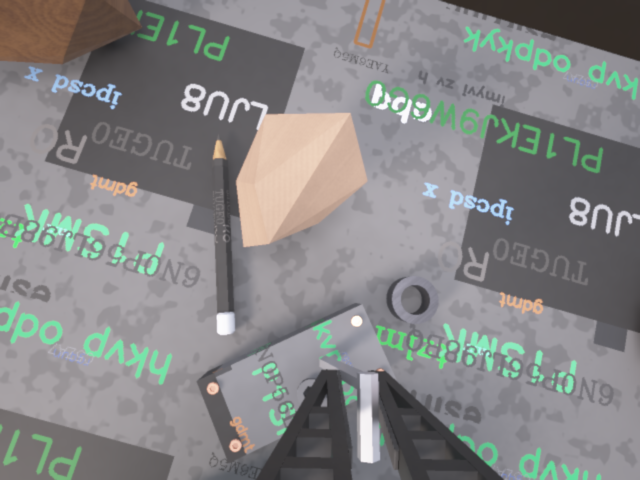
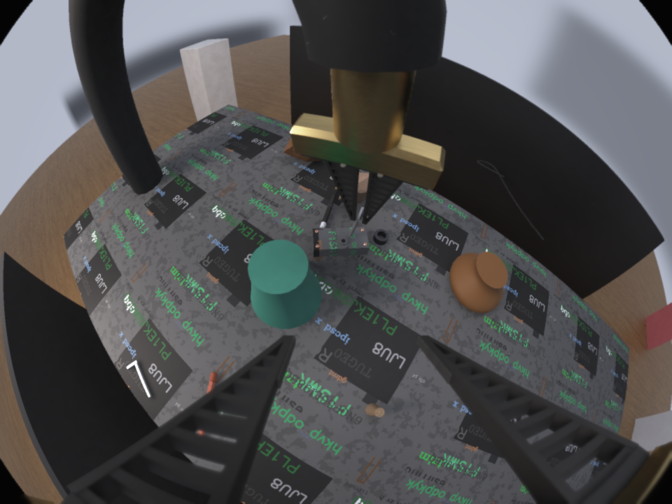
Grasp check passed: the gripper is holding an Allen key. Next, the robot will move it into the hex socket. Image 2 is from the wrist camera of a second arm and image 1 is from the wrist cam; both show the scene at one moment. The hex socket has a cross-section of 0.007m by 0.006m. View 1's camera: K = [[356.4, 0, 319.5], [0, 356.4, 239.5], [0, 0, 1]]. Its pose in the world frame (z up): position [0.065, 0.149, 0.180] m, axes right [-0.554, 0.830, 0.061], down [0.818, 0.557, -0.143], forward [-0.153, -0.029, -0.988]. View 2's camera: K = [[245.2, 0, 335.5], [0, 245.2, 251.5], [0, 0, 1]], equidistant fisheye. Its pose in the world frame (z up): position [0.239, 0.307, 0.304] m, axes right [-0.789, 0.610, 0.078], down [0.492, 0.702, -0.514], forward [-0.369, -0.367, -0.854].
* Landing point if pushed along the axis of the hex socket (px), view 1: (325, 362)
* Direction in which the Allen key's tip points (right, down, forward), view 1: [-0.21, 0.21, 0.95]
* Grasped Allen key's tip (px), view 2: (350, 234)
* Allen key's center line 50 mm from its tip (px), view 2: (361, 212)
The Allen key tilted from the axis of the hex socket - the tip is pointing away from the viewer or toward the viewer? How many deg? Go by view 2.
Toward, 3°
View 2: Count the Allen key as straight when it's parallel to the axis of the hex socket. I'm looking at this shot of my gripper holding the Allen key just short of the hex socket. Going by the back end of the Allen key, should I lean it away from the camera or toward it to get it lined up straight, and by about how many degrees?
Toward the camera, 3°
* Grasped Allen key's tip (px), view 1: (325, 362)
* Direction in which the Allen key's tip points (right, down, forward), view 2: [-0.24, 0.52, 0.82]
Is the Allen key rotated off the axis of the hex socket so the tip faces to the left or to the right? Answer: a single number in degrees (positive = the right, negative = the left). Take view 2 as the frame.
-9
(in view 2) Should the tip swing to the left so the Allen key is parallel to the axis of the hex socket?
No
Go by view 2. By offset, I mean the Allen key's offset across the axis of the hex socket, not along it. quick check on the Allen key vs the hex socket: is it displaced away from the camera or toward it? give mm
away from the camera, 11.9 mm
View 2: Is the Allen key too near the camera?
No
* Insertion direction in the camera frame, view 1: [-0.06, 0.14, 0.99]
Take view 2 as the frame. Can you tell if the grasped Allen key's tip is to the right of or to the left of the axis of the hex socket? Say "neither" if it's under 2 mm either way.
Right
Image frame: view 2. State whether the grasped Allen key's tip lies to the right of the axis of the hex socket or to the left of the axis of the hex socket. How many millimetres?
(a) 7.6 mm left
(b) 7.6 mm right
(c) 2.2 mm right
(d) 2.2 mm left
b
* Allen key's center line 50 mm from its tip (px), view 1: (363, 382)
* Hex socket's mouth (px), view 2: (343, 240)
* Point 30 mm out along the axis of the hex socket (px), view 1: (314, 419)
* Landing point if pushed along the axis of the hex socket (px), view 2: (350, 235)
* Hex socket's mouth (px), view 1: (311, 394)
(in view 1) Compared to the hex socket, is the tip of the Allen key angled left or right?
Left.
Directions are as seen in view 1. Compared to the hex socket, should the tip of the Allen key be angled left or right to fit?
Right.
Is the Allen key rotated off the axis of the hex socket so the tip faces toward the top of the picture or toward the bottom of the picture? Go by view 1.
Down
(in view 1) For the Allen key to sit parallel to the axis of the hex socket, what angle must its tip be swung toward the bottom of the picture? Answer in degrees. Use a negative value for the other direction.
-4
